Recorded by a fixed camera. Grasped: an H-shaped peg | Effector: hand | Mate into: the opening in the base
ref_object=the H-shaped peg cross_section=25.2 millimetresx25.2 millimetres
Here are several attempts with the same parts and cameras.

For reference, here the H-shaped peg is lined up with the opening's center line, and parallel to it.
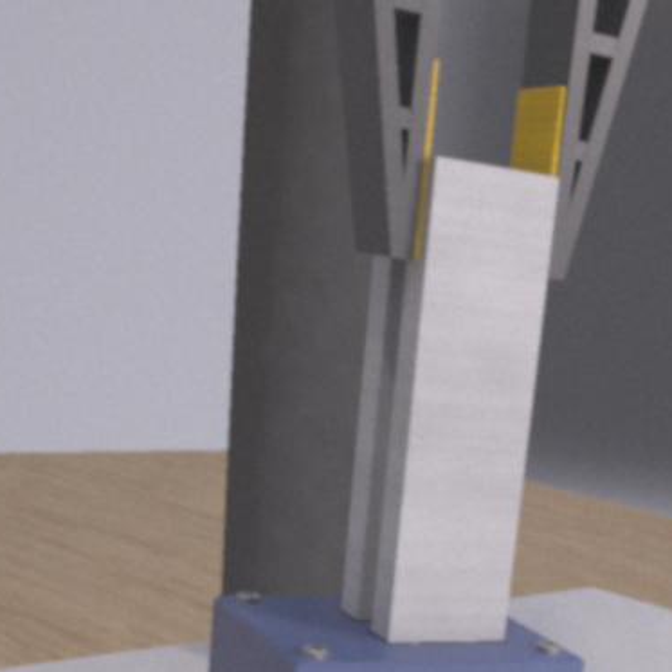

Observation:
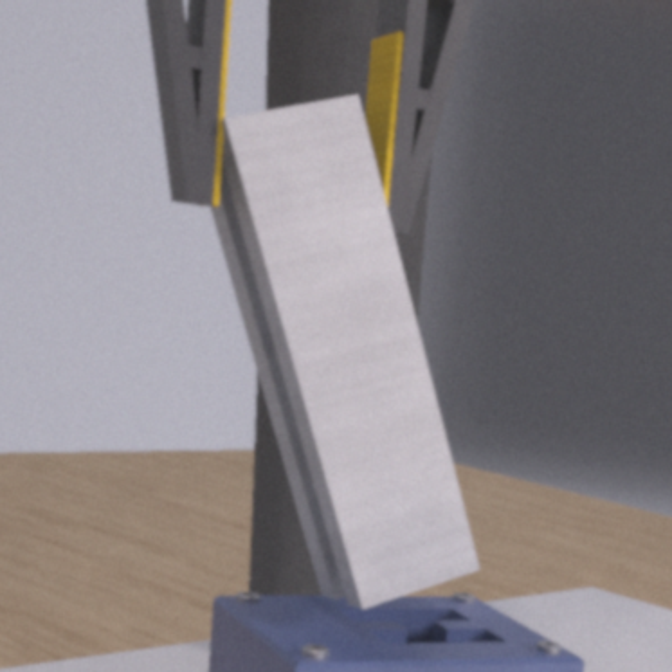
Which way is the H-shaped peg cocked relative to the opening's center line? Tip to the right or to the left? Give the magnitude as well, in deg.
20 deg right
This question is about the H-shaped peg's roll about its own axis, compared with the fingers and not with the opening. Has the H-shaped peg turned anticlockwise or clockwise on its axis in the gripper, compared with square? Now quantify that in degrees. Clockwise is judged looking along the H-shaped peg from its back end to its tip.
3 deg anticlockwise
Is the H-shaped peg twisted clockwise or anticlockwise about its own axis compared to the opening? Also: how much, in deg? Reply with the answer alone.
2 deg clockwise
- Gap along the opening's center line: 9.1 mm

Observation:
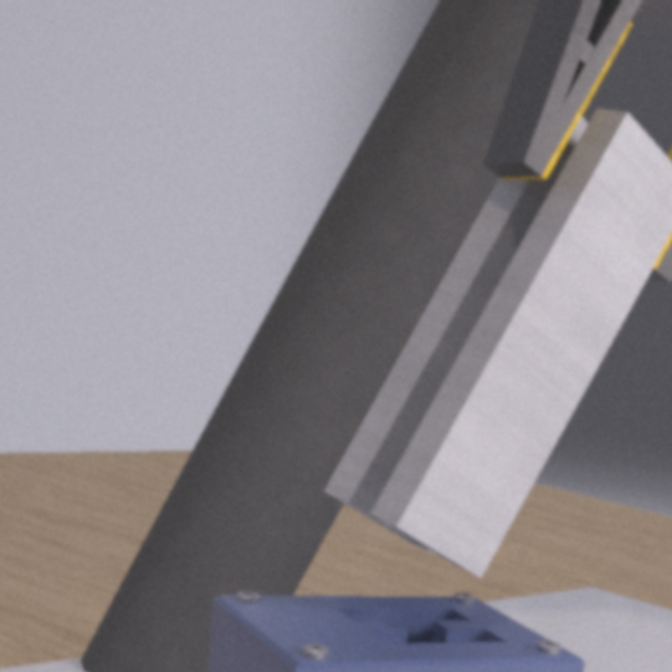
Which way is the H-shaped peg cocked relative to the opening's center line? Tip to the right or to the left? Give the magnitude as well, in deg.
23 deg left
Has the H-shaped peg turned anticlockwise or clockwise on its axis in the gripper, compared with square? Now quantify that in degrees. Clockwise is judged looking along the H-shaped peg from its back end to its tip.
14 deg anticlockwise
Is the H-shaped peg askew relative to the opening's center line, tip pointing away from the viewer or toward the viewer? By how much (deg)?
14 deg toward
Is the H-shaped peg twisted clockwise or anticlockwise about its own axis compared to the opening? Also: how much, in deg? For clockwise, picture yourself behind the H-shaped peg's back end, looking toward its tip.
14 deg anticlockwise
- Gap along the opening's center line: 18.9 mm

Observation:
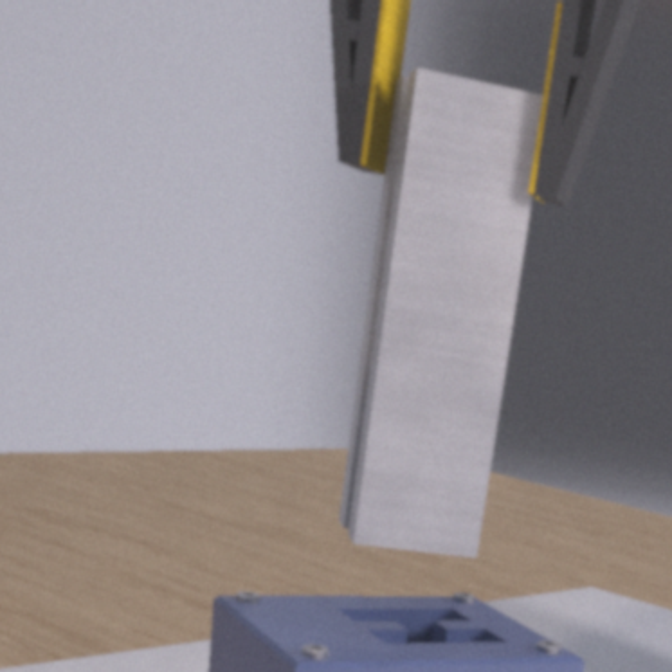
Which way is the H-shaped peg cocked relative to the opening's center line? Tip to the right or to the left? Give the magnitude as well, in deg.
2 deg left
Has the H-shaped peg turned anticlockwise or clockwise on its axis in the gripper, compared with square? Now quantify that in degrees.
23 deg anticlockwise
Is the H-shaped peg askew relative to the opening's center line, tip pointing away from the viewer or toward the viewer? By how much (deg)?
1 deg toward
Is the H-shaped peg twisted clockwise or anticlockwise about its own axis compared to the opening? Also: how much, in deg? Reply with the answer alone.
14 deg clockwise
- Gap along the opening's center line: 15.5 mm

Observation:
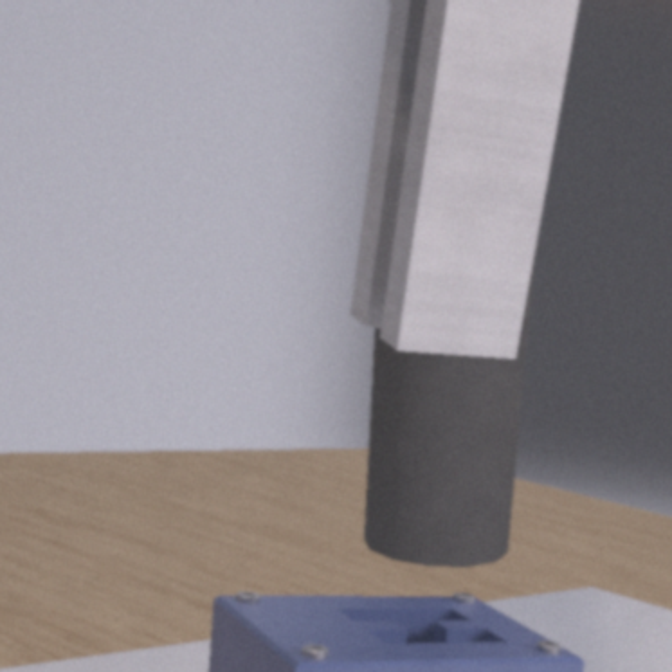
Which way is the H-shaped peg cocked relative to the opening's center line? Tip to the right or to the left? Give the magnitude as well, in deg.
3 deg left
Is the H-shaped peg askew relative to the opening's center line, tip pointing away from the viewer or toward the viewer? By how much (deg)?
10 deg away
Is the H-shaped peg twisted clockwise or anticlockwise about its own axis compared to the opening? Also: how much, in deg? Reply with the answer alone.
0 deg
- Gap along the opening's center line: 57.8 mm

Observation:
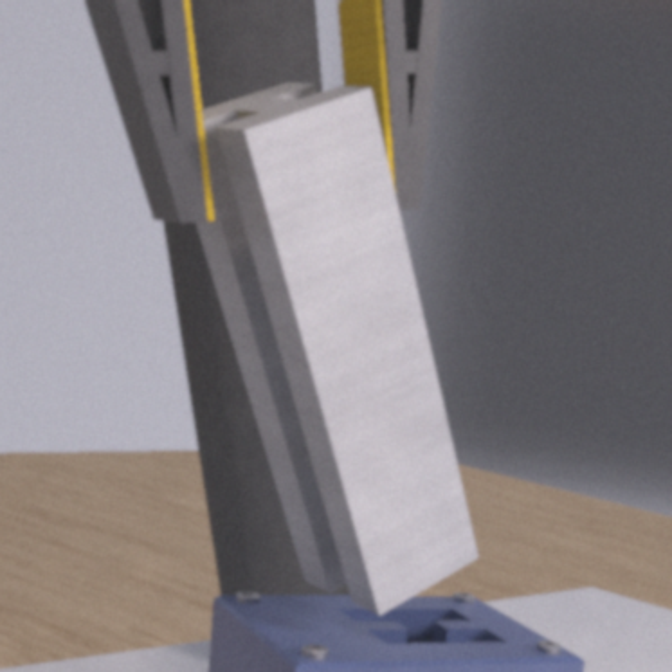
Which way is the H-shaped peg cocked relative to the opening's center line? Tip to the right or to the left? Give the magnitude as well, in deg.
18 deg right
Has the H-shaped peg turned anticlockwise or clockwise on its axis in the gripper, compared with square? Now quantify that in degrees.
14 deg anticlockwise
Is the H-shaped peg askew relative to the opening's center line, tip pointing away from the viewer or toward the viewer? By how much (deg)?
17 deg away
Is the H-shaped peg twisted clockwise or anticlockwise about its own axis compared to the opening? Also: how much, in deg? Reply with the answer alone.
14 deg anticlockwise
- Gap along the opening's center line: 11.8 mm

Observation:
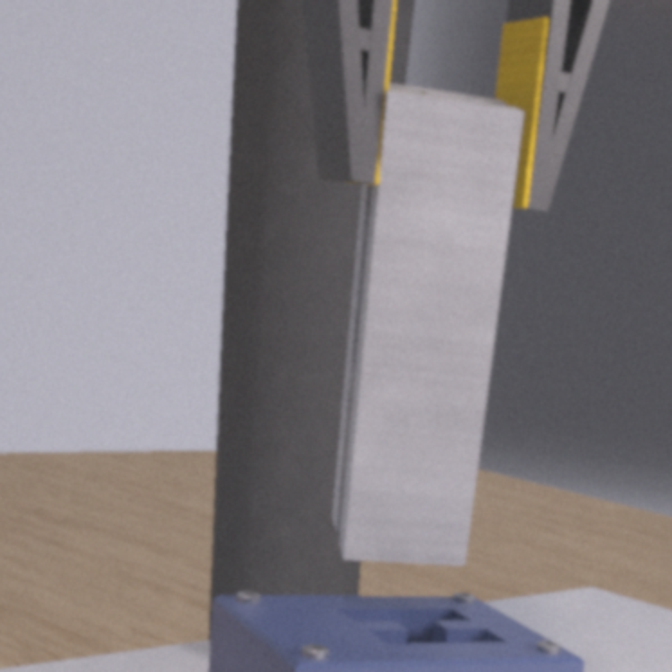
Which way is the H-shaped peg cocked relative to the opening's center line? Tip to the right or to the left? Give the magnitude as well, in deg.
1 deg left
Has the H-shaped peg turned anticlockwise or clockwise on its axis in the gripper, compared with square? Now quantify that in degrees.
14 deg clockwise
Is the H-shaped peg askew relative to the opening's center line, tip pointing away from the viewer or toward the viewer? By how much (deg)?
9 deg away
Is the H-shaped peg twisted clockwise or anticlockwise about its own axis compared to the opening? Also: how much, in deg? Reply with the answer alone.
15 deg clockwise
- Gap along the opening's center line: 13.6 mm

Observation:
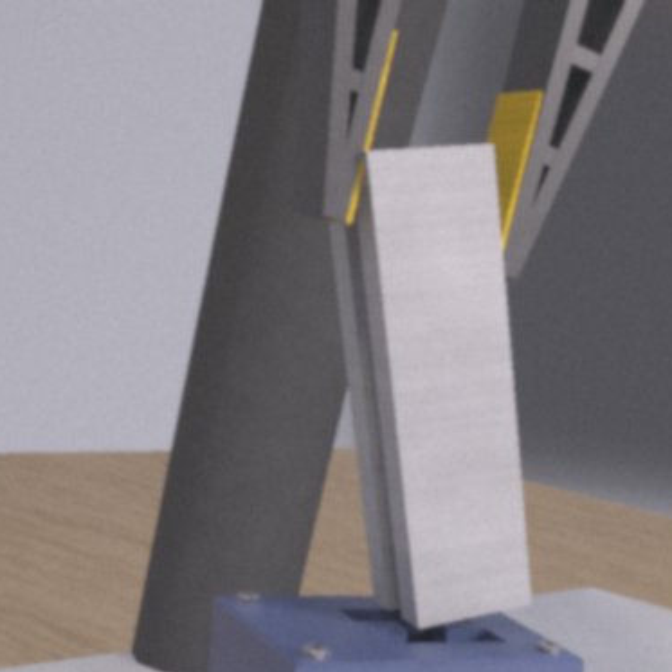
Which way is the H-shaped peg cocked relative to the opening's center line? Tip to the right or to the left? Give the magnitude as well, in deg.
12 deg right
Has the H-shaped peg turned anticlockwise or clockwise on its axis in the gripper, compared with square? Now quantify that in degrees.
2 deg clockwise
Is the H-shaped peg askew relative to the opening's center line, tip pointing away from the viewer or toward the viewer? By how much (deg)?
3 deg away
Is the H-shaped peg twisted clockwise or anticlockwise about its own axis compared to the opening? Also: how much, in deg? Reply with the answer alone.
1 deg clockwise
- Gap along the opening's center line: 3.6 mm
